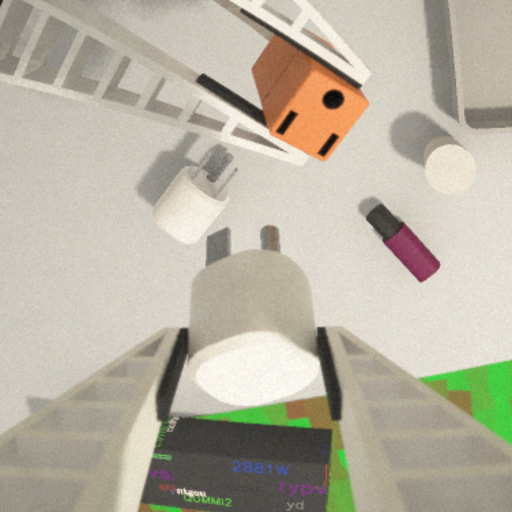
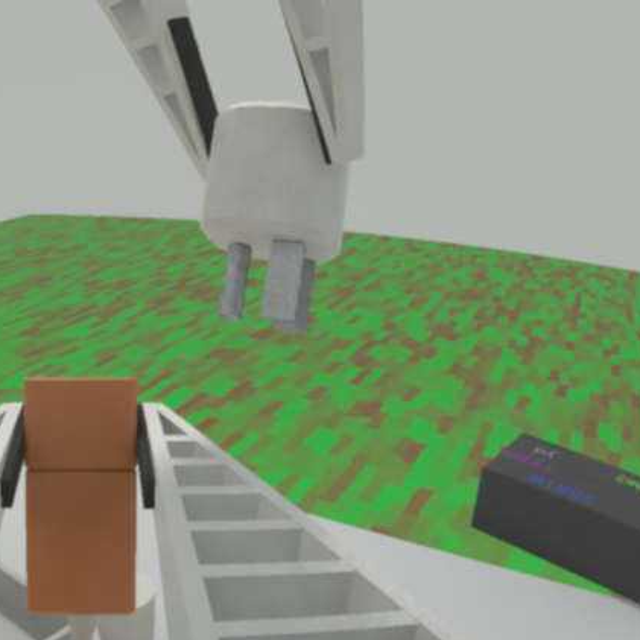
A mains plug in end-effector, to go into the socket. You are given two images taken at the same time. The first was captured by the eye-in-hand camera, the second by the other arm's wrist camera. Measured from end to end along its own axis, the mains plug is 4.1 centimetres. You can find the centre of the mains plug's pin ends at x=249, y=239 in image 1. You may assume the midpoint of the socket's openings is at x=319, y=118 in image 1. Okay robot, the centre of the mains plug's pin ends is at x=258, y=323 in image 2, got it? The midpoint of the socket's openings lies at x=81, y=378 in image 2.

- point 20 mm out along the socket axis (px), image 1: x=337, y=157
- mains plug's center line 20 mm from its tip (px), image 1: x=251, y=300
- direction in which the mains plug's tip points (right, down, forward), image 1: [-0.04, -0.80, 0.61]
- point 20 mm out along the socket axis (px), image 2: x=81, y=272
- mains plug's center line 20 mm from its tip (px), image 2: x=273, y=223
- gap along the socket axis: 10.5 mm
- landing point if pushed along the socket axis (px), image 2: x=258, y=378
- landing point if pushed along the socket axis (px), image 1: x=245, y=215
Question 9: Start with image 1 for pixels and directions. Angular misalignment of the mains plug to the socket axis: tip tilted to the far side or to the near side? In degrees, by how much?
7° to the near side
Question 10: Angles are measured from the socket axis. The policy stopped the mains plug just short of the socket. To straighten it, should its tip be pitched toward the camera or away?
Its tip should be pitched away from the camera.
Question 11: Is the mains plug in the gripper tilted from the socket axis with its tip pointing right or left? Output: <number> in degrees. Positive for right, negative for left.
7
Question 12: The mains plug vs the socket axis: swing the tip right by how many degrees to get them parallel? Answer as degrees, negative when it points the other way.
-7
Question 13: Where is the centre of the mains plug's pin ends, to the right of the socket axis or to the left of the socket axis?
left
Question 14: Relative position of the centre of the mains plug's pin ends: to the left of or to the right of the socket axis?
left
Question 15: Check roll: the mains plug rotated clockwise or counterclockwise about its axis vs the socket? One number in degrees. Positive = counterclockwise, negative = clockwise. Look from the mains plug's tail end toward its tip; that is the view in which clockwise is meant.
-26
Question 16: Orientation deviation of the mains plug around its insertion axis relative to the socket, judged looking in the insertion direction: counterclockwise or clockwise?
clockwise
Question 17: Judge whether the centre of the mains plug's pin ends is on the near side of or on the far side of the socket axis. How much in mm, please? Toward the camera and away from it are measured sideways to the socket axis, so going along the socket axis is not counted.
22.4 mm to the far side
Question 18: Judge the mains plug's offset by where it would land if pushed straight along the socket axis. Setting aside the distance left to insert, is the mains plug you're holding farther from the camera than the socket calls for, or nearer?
Farther
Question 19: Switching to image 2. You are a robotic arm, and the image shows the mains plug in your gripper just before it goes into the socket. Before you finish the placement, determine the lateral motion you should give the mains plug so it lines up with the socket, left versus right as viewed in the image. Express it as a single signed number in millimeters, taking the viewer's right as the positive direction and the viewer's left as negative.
-33.5 mm
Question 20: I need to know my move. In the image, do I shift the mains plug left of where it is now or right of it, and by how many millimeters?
Left of it, 33.5 mm
